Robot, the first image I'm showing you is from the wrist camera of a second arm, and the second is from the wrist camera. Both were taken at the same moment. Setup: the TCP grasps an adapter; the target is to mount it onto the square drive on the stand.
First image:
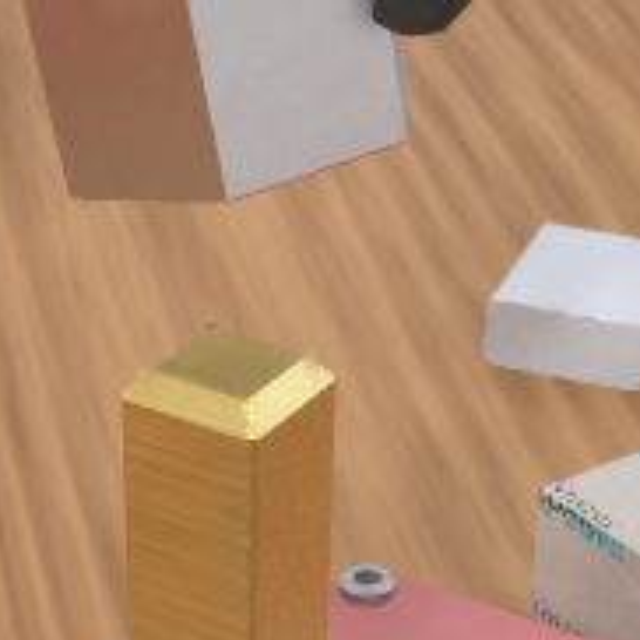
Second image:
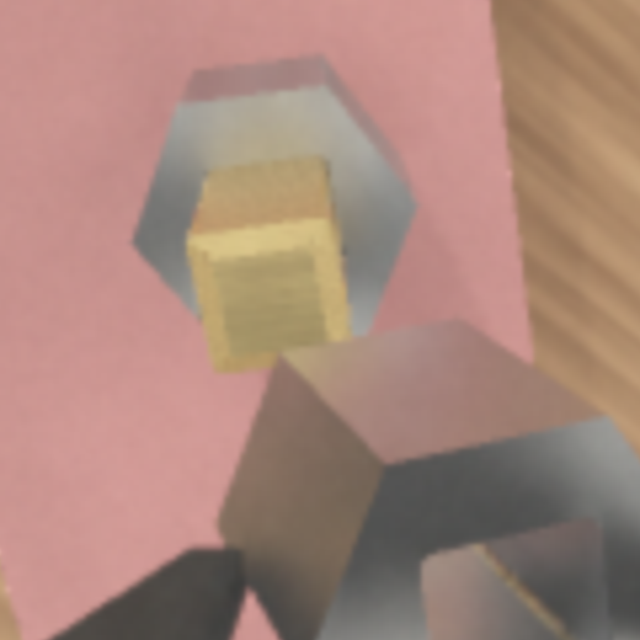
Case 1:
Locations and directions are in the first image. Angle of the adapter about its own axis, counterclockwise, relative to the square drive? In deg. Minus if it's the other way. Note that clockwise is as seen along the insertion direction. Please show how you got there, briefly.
Across its leading end, its midline runs from [105, 142] to [397, 143]
Matched to the square drive, that would run from [103, 143] to [399, 142]
So it's rolled about 1° clockwise
Final answer: -1

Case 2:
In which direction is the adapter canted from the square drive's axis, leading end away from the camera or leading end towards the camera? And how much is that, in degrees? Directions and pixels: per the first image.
towards, 7°

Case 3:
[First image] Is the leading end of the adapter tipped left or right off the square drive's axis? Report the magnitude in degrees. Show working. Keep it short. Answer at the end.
Leading end at [245, 142]
10 mm back along its center line: [220, 16]
If it were straight, that would be at [245, 18]
The difference has a component of 25.3 px left
At about 12.85 px/mm, that's 25.3 / 12.85 = 2.0 mm
Its tail end leans asin(2.0 / 10) = 12° that way, so its leading end points right
Final answer: right, 12°

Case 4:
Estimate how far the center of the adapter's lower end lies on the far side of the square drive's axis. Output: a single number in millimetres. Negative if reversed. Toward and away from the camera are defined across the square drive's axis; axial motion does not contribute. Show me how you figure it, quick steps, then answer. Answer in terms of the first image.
The first image: leading end at [245, 142], square drive at [229, 363]
The second image: leading end at [392, 484], square drive at [271, 302]
Let g be the gap along the axis, d the offset away from the first image's camera, and s the offset to the right in the first image
s ≈ 1.2 mm
In the first image it looks 17.3 mm out along the axis: 0.88 g + 0.47 d = 17.3
In the second image it looks 11.2 mm across the axis (right is positive): 0.73 d - 0.68 s = 11.2
Solving: g = 10.9 mm, d = 16.5 mm
Final answer: +16.5
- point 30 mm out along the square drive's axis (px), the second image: [264, 409]
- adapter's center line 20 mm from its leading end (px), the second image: [467, 565]
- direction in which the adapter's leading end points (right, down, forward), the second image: [-0.39, -0.36, 0.85]
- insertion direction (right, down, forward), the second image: [-0.17, -0.41, 0.90]
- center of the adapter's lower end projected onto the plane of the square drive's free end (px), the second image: [386, 442]
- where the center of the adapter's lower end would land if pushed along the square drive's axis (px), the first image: [244, 269]

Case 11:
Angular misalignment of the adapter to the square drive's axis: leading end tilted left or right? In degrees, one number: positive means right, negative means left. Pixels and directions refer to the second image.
-13
